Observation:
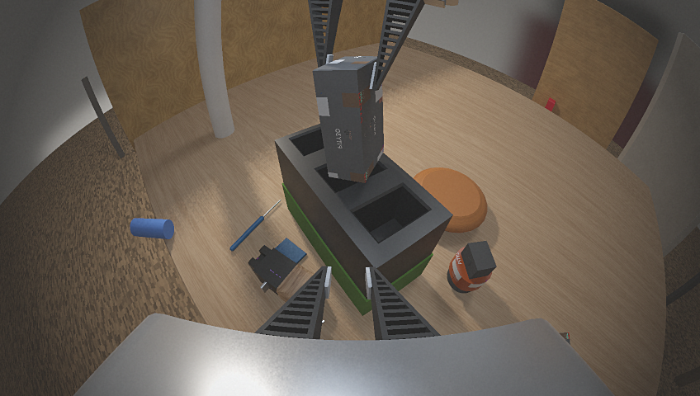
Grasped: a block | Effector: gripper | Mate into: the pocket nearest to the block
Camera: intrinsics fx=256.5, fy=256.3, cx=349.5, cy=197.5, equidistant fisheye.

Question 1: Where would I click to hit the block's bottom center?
(358, 163)
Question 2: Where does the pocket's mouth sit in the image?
(351, 168)
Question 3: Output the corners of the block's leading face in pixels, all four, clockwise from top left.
(353, 147), (383, 152), (364, 183), (330, 176)
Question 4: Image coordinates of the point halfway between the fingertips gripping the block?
(348, 84)
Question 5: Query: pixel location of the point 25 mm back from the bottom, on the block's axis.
(356, 137)
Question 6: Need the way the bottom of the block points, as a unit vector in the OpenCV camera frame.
[0.08, 0.76, 0.64]
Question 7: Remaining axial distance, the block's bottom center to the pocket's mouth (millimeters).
7 mm
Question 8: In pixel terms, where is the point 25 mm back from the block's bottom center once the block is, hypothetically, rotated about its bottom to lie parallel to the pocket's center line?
(359, 140)
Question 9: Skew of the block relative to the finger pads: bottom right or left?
right
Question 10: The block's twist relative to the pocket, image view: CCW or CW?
CCW
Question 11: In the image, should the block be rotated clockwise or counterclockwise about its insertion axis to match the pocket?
clockwise
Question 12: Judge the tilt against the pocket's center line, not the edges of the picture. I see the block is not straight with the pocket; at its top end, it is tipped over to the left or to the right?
It is tipped to the left.
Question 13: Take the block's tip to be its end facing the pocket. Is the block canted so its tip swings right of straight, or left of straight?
Right
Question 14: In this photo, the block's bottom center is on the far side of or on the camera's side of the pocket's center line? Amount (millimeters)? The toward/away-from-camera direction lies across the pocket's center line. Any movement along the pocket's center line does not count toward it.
2 mm to the camera's side
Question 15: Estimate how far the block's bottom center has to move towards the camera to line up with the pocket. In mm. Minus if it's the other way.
-2
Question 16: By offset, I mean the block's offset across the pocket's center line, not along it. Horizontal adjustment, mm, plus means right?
-6 mm
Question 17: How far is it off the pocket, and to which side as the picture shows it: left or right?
6 mm to the right
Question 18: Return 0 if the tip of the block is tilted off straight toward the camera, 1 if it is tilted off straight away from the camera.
0
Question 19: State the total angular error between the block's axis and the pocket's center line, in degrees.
11
